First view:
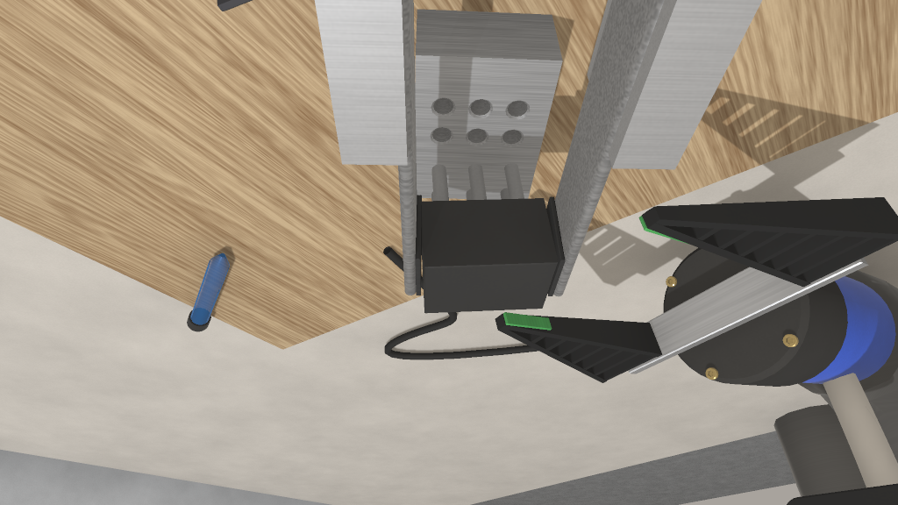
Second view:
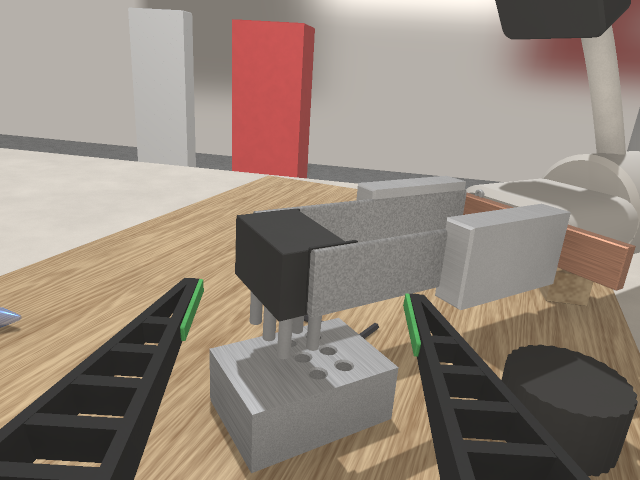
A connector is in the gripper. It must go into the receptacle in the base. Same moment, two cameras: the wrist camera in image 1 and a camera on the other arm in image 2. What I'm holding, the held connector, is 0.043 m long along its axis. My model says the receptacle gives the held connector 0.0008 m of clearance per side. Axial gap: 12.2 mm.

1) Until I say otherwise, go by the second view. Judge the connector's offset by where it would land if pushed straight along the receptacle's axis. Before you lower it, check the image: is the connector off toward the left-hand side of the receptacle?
Yes

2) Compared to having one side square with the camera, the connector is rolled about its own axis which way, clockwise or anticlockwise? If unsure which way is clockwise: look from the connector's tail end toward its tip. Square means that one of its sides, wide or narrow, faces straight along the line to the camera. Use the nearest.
Anticlockwise

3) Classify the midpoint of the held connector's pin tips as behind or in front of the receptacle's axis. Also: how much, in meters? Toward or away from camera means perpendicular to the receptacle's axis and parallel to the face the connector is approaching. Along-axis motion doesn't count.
0.007 m in front

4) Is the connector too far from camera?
No

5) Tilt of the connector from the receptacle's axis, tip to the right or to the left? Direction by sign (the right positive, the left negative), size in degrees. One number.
-1.4

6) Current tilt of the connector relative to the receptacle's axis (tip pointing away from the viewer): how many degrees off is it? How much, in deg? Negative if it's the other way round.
2.6

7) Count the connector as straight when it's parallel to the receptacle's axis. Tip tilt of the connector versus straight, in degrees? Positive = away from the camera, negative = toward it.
+2.6°

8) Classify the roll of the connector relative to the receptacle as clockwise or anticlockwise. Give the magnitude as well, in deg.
0.9 deg anticlockwise
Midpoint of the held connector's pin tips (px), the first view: (473, 181)
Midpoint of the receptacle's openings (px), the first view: (478, 123)
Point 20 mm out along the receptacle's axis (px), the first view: (481, 166)
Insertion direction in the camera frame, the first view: [-0.01, -0.81, 0.59]
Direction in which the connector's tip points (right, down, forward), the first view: [-0.07, -0.81, 0.59]
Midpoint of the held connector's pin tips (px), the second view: (283, 334)
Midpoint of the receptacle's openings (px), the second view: (315, 353)
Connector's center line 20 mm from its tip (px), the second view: (286, 287)
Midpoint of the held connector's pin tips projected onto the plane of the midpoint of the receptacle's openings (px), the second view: (281, 361)
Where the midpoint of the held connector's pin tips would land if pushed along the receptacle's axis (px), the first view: (472, 156)
